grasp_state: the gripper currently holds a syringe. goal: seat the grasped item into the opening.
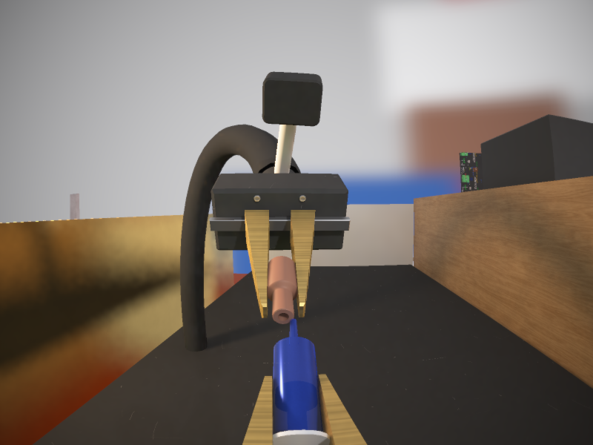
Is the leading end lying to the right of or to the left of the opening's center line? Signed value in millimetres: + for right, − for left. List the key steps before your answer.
Leading end at (293, 320), opening at (283, 316)
Gap along the axis ≈ 0.2 mm
Pushed straight in, it lands at (293, 320)
Its miss has a component of 9.5 px right
Scale that way ≈ 2.06 px/mm
Offset = 9.5 / 2.06 = 4.6 mm
Answer: 4.6

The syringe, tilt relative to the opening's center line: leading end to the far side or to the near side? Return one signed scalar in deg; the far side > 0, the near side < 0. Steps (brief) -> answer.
If it were straight, the syringe would be seen about 45° from end-on
It's seen about 47° from end-on
Its tail end leans 47 - 45 = 2° to the far side, so its leading end points to the near side
Answer: -2

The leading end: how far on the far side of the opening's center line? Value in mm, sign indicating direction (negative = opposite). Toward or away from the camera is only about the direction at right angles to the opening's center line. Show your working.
Leading end at (293, 320), opening at (283, 316)
Gap along the axis ≈ 0.2 mm
Pushed straight in, it lands at (293, 320)
Its miss has a component of 4.2 px to the far side
Scale that way ≈ 1.45 px/mm
Offset = 4.2 / 1.45 = 2.9 mm
Answer: 2.9

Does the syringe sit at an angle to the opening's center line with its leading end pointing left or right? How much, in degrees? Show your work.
Leading end at (293, 320)
50 mm back along its center line: (296, 412)
If it were straight, that would be at (300, 409)
The difference has a component of 4.1 px left
At about 2.65 px/mm, that's 4.1 / 2.65 = 1.5 mm
Its tail end leans asin(1.5 / 50) = 2° that way, so its leading end points right
Answer: 2° right
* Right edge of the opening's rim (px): (288, 316)
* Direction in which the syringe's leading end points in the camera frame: [-0.04, -0.48, 0.88]
